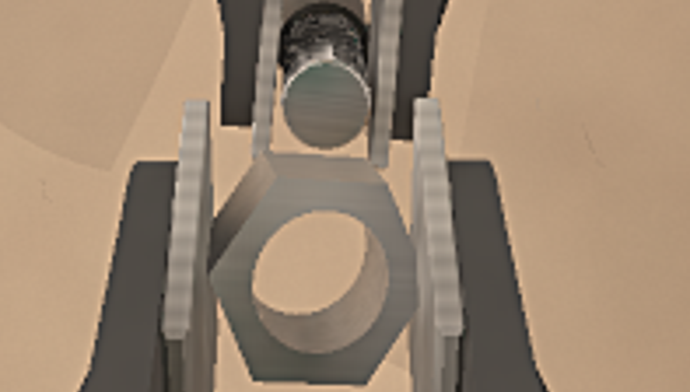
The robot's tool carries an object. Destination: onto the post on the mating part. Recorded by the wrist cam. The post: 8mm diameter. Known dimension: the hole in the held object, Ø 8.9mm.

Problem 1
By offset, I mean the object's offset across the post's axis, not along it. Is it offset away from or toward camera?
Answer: Away
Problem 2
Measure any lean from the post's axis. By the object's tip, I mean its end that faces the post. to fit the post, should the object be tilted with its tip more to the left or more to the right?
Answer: right
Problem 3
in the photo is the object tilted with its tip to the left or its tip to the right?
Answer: left
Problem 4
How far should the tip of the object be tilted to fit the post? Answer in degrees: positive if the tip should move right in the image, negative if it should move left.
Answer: +11°
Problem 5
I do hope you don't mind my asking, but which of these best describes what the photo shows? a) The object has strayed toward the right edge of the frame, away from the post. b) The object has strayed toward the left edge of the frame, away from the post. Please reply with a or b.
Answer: b
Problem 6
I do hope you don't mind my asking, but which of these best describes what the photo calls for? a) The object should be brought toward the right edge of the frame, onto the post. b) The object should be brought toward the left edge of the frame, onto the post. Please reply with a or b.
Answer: a
